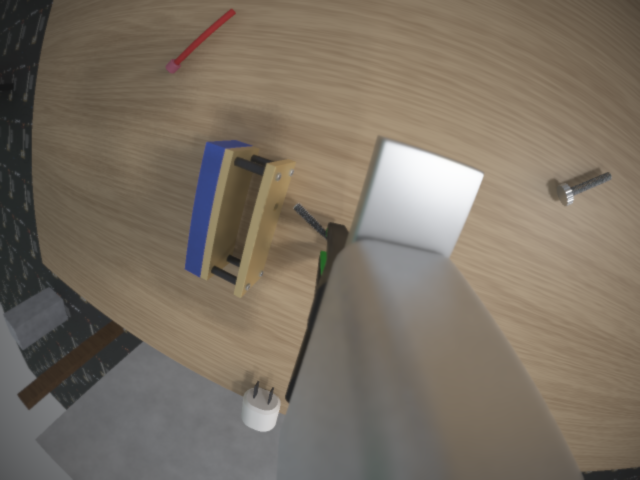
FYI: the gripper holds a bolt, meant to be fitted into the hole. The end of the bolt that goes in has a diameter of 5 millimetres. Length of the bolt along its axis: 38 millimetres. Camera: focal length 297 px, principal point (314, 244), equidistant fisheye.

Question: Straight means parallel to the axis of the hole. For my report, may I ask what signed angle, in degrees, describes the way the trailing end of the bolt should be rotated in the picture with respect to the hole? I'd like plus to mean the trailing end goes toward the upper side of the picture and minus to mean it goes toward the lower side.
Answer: +22°

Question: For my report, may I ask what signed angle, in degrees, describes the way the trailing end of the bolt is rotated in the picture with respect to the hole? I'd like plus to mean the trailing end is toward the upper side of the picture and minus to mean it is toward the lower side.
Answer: -22°

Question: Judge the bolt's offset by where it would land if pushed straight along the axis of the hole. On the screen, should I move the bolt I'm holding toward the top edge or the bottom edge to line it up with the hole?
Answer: bottom

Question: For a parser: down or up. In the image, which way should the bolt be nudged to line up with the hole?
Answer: down
